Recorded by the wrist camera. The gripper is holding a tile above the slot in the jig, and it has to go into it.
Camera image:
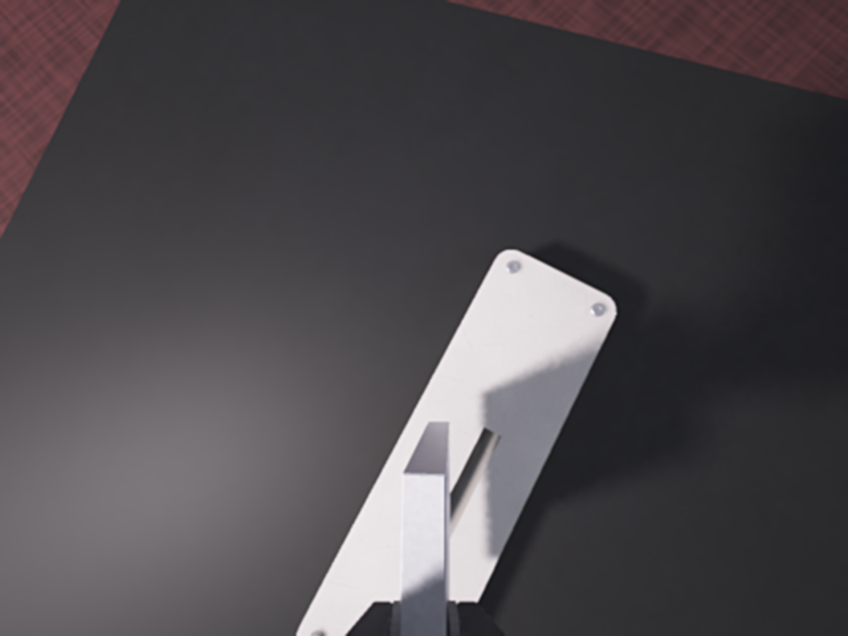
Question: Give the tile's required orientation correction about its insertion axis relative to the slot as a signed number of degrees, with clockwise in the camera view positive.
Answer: 28°
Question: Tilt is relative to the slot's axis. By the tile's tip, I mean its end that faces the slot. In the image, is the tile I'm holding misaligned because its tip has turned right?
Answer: Yes
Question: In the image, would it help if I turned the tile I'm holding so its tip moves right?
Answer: No
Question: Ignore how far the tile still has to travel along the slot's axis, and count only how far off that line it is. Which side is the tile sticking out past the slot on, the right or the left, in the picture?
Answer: left
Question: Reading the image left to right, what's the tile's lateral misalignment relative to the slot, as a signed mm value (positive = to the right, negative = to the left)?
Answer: -4.8 mm
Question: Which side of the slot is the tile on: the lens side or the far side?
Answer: the lens side
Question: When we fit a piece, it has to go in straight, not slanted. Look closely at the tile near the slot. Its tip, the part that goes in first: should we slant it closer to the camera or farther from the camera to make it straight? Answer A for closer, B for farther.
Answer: A
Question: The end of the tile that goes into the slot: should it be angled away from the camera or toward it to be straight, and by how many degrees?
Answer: Toward the camera, 2°
